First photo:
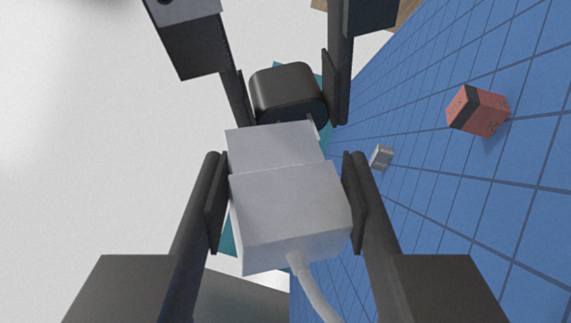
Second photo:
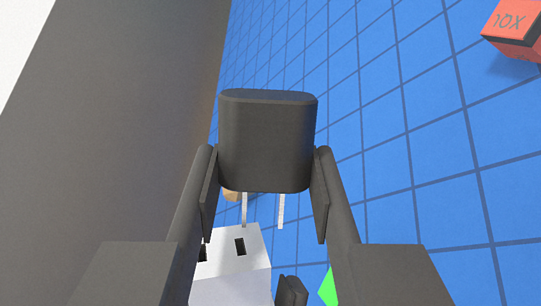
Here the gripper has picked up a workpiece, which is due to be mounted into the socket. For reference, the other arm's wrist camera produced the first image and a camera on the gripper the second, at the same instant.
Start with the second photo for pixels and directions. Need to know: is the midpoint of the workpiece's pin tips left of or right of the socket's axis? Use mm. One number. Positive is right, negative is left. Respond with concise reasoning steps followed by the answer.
Tip at (262, 224), socket at (221, 249)
Gap along the axis ≈ 0.9 mm
Pushed straight in, it lands at (262, 226)
Its miss has a component of 41.4 px right
Scale that way ≈ 2.92 px/mm
Offset = 41.4 / 2.92 = 14.2 mm
Answer: 14.2
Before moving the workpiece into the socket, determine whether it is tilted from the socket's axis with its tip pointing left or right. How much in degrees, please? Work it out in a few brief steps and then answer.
Tip at (262, 224)
30 mm back along its center line: (265, 144)
If it were straight, that would be at (262, 152)
The difference has a component of 4.6 px right
At about 3.12 px/mm, that's 4.6 / 3.12 = 1.5 mm
Its back end leans asin(1.5 / 30) = 3° that way, so its tip points left
Answer: Left, 3°
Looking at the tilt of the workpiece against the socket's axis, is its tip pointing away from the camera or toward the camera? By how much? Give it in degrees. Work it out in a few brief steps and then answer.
If it were straight, the workpiece would be seen about 47° from end-on
It's seen about 58° from end-on
Its back end leans 58 - 47 = 11° away from the camera, so its tip points toward the camera
Answer: Toward, 11°
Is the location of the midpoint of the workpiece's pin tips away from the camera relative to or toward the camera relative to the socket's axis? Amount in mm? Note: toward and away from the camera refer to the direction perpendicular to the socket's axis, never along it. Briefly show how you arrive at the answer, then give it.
The second photo: tip at (262, 224), socket at (221, 249)
The first photo: tip at (303, 150), socket at (265, 144)
Let g be the gap along the axis, d the offset away from the second photo's camera, and s the offset to the right in the second photo
s ≈ 14.2 mm
In the second photo it looks 7.0 mm out along the axis: 0.69 g + 0.72 d - 0.06 s = 7.0
In the first photo it looks -6.0 mm out along the axis: 0.81 g - 0.58 d - 0.06 s = -6.0
Solving: g = 0.9 mm, d = 10.1 mm
Answer: Away, 10.1 mm
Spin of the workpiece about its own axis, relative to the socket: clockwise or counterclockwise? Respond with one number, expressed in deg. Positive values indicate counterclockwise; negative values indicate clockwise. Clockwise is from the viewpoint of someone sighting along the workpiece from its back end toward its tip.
-13
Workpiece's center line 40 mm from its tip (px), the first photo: (283, 90)
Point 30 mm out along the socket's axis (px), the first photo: (249, 85)
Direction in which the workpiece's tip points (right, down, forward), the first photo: [0.19, 0.71, -0.68]
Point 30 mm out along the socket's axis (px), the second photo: (215, 174)
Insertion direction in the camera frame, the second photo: [-0.02, 0.86, 0.51]
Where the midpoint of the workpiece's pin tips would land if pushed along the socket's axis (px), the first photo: (303, 151)
